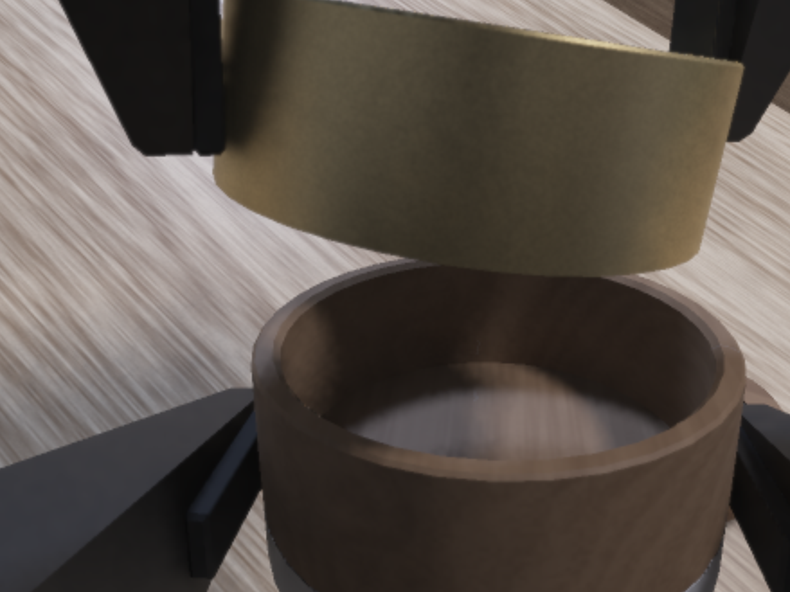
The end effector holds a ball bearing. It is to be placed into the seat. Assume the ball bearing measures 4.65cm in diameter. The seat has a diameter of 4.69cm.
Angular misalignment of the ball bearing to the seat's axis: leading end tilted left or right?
left
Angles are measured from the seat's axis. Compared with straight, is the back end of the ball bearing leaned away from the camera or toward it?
Away from the camera
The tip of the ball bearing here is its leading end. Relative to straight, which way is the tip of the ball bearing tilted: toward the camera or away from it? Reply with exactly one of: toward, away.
toward
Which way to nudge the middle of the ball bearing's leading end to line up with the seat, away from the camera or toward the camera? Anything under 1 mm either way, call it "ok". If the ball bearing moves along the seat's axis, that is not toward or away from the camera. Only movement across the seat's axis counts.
away
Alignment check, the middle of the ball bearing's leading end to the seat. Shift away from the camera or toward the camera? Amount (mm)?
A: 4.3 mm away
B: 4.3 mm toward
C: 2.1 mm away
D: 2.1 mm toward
A
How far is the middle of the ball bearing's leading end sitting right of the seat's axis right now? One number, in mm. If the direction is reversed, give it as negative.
-3.9
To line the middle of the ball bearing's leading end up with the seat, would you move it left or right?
right
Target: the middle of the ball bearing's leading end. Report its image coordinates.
x=460, y=193
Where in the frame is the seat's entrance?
x=496, y=330
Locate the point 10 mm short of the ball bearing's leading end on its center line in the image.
x=476, y=92
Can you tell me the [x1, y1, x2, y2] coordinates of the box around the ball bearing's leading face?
[213, 143, 699, 276]
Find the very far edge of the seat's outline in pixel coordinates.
x=493, y=257
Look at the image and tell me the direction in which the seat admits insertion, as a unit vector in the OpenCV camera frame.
[-0.01, 0.95, 0.32]
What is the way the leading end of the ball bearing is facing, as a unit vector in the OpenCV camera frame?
[-0.15, 0.95, 0.27]
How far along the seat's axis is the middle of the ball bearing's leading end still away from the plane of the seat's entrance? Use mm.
16.9 mm
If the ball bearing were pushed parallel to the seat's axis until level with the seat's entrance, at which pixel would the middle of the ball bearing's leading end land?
x=459, y=347
